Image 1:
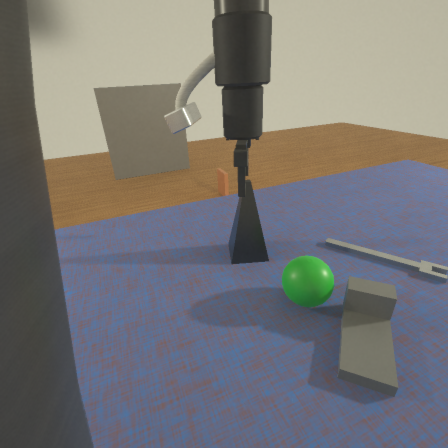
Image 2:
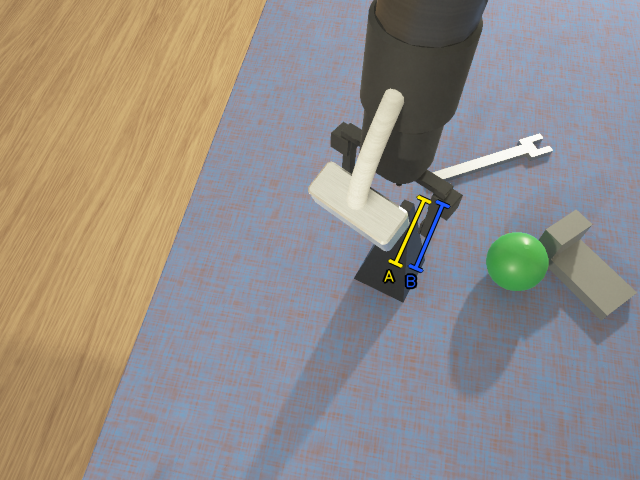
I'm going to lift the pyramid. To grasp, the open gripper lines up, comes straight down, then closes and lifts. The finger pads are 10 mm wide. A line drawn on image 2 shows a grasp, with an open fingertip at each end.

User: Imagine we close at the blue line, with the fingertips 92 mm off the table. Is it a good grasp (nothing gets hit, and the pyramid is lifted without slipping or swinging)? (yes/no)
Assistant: no

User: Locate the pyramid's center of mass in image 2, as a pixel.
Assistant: (394, 252)
